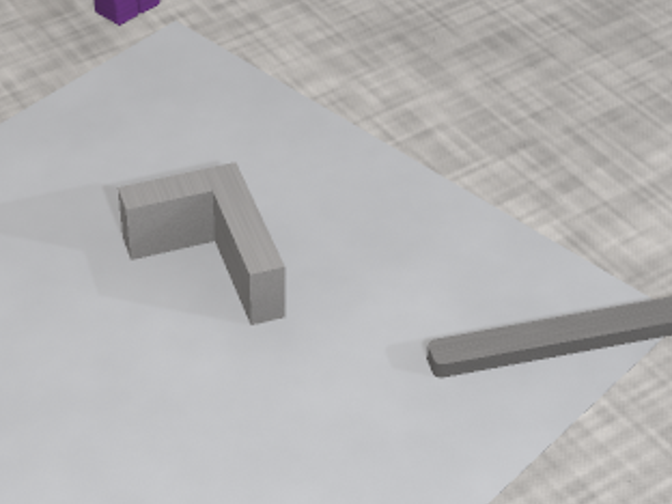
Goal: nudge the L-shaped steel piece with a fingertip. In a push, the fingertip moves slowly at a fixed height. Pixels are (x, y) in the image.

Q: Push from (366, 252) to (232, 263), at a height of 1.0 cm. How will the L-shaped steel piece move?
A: It slides, and turns clockwise by about 30° (seen from above).
